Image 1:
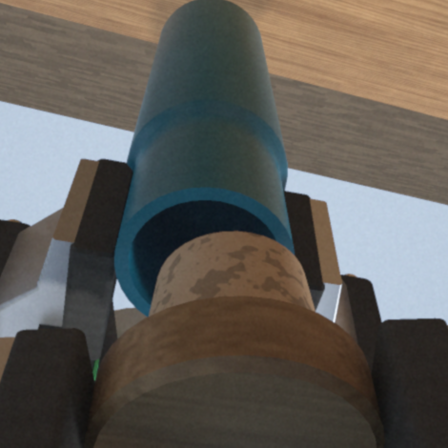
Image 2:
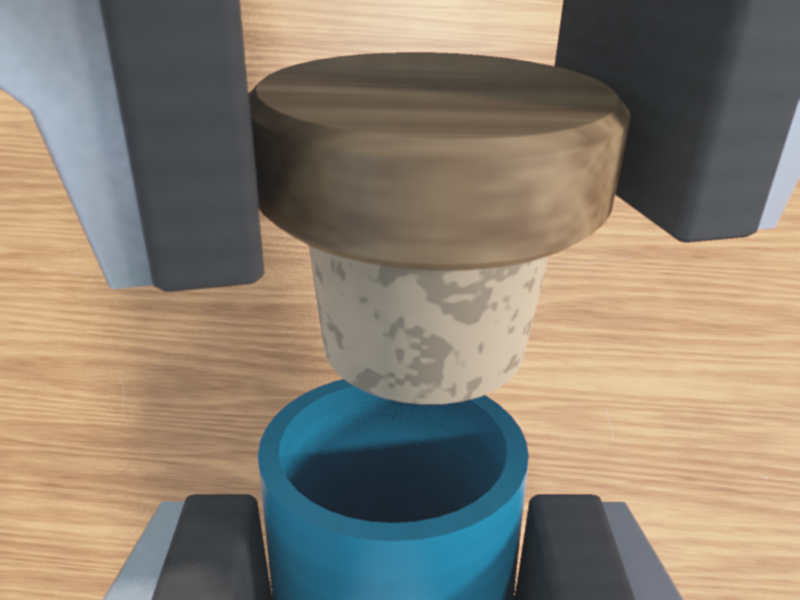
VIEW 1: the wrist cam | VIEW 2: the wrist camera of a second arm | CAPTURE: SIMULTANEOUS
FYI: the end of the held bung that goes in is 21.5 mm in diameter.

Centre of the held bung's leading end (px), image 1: (231, 289)
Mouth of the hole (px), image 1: (205, 265)
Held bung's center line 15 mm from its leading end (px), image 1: (233, 385)
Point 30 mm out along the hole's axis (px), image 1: (200, 439)
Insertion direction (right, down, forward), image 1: [-0.03, -0.46, 0.89]
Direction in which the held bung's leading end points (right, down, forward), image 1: [-0.03, -0.55, 0.83]
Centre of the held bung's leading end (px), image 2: (423, 340)
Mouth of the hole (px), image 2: (393, 441)
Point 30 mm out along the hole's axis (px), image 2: (393, 134)
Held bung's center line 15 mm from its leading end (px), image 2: (430, 196)
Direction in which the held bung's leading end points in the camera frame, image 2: [-0.02, 0.86, 0.51]
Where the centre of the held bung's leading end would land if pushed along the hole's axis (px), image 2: (421, 419)
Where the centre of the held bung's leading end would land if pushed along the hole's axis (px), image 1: (230, 247)

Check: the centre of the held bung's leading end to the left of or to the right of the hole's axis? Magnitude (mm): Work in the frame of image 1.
Right, 3.7 mm

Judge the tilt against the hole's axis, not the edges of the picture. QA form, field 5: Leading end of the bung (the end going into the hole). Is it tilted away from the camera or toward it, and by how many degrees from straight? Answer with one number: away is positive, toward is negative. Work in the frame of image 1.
-6°

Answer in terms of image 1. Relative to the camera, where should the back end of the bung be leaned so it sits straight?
Toward the camera

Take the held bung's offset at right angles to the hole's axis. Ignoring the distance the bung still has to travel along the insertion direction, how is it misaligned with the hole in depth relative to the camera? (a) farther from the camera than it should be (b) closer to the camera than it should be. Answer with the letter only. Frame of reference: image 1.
b

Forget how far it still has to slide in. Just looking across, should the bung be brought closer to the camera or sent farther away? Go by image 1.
farther away

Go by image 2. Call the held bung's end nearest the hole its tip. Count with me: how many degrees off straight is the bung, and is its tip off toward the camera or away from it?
6 degrees, away from the camera.

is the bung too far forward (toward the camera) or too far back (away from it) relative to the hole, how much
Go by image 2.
too far back, 3.9 mm

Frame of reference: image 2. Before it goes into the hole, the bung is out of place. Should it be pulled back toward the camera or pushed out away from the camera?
Pulled back
